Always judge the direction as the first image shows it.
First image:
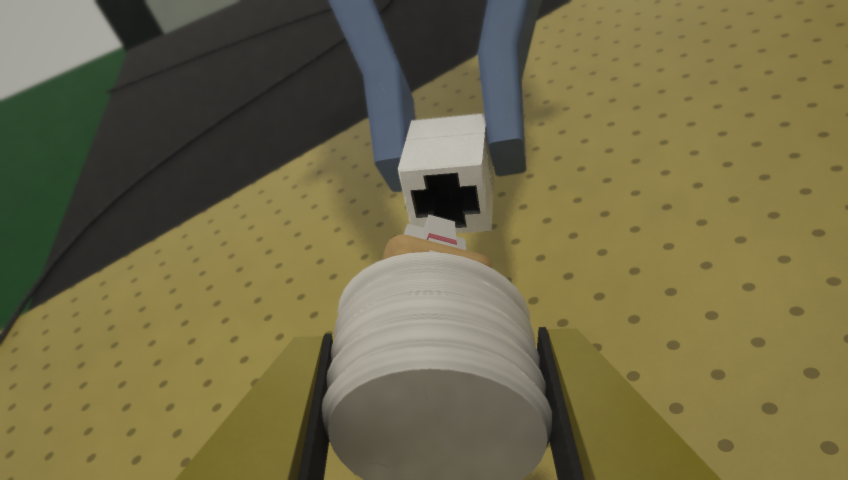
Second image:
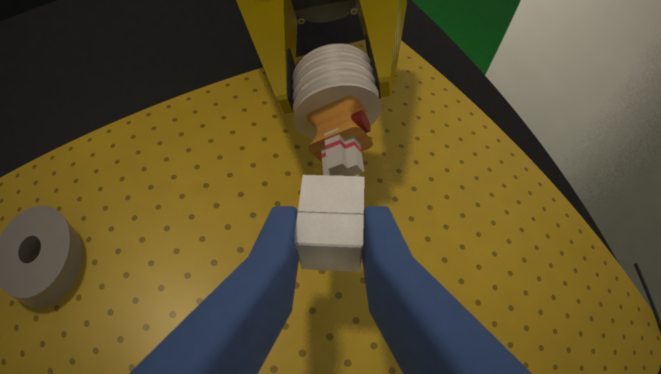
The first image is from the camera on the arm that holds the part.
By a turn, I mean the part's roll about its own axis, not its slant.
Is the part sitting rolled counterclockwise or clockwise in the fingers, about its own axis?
Clockwise
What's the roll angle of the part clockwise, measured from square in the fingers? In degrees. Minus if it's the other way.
20
